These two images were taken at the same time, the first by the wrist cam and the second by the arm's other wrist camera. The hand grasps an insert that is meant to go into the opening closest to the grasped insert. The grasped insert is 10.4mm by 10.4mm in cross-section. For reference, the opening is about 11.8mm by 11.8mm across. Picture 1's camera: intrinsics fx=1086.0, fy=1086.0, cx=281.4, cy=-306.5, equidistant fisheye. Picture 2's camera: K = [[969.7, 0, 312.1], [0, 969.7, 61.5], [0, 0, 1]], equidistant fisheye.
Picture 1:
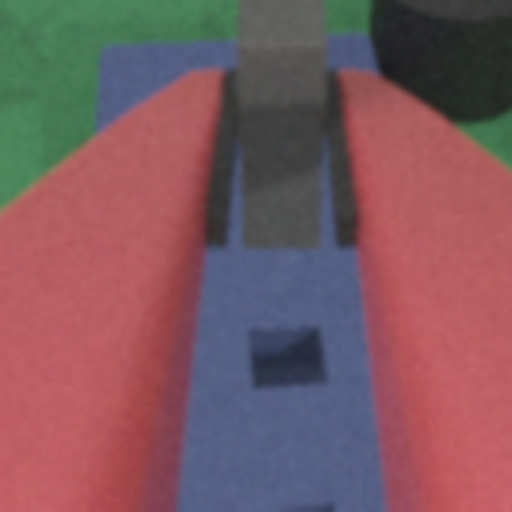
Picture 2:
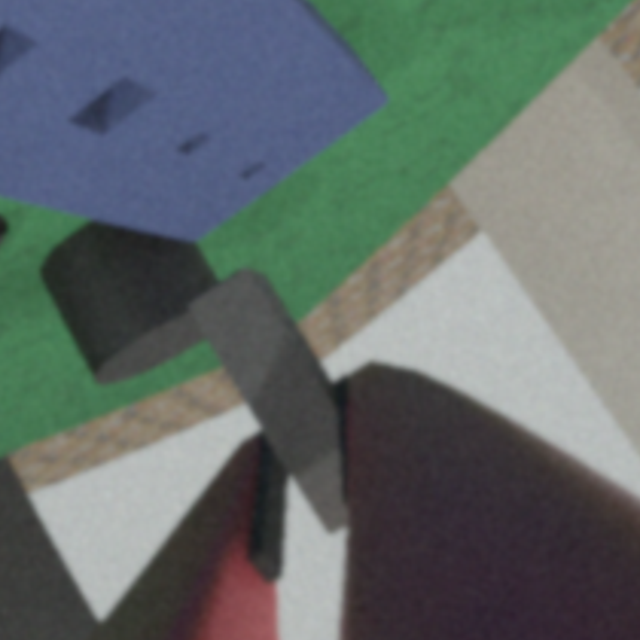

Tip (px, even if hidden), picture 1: [281, 223]
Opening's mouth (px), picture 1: [287, 356]
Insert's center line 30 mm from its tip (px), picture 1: [281, 68]
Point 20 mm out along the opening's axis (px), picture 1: [287, 286]
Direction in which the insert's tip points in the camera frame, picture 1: [0.00, 0.93, 0.38]
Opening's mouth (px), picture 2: [113, 107]
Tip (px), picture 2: [226, 287]
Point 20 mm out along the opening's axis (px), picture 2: [173, 211]
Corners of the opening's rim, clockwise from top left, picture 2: [66, 121], [124, 75], [158, 93], [102, 135]
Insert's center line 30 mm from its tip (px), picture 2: [335, 462]
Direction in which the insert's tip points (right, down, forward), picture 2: [-0.53, -0.76, 0.38]
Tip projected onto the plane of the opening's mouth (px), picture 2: [119, 105]
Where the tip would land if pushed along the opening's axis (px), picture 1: [281, 353]
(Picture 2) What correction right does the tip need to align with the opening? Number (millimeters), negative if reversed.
-1.0
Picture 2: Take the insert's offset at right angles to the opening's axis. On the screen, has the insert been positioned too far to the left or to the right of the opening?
It has been positioned too far to the right.
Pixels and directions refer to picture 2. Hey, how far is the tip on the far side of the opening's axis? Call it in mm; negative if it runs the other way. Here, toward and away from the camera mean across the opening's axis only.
+0.5
